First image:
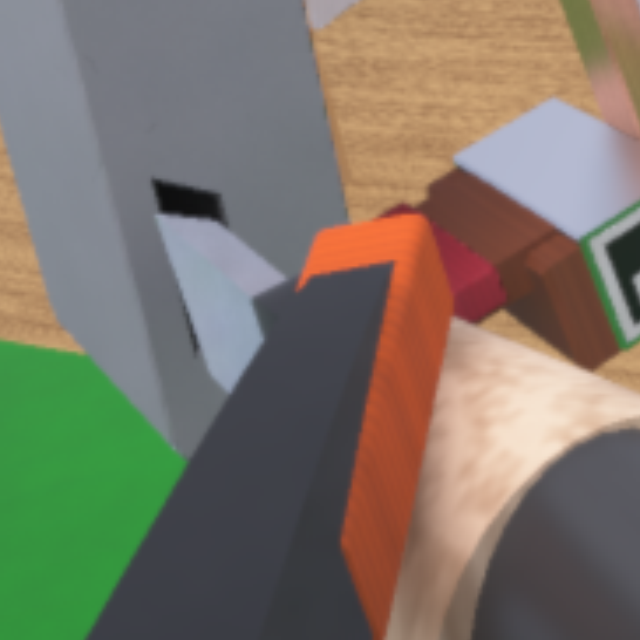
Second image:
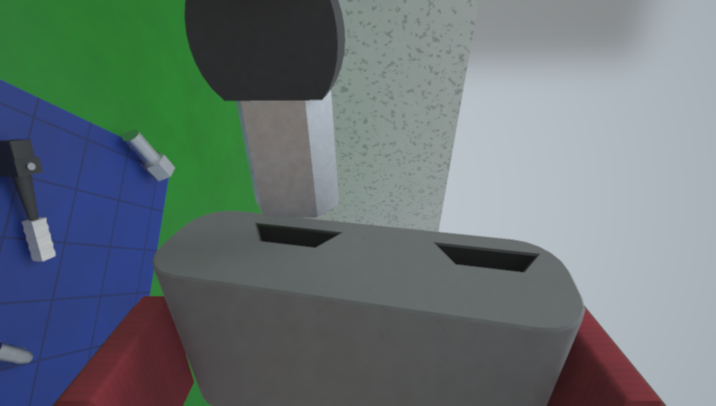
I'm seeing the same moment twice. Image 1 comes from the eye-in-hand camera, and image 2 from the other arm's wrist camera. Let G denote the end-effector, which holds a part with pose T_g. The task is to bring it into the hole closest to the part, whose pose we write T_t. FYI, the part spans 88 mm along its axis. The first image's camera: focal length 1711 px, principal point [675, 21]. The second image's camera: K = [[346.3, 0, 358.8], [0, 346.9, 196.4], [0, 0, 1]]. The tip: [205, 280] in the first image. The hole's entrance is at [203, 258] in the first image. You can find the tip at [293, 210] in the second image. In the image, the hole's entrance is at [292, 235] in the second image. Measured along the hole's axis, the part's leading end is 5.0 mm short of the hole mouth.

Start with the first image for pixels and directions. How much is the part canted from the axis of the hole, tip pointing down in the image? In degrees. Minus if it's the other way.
-1
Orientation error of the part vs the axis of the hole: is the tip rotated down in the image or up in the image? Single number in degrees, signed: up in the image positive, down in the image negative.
+1
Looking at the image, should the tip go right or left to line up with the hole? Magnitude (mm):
1.8 mm right
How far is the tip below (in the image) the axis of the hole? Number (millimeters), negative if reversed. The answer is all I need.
+0.2
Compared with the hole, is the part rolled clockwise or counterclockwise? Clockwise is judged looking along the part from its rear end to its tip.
Counterclockwise
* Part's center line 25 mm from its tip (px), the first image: [317, 381]
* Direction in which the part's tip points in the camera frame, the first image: [-0.59, -0.22, 0.78]
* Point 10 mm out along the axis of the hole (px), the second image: [287, 192]
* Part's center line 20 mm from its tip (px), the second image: [279, 112]
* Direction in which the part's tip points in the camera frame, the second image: [0.03, 0.88, 0.47]
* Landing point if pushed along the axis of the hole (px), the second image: [296, 230]
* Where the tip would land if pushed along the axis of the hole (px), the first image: [186, 264]
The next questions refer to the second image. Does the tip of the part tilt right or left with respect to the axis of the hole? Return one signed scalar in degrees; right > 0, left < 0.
+1
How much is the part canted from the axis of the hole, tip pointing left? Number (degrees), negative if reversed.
-1
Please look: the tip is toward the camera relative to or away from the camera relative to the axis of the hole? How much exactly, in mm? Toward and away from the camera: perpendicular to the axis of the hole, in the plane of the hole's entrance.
1.6 mm away
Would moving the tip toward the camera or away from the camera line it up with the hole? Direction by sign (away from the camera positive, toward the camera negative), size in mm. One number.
-1.6
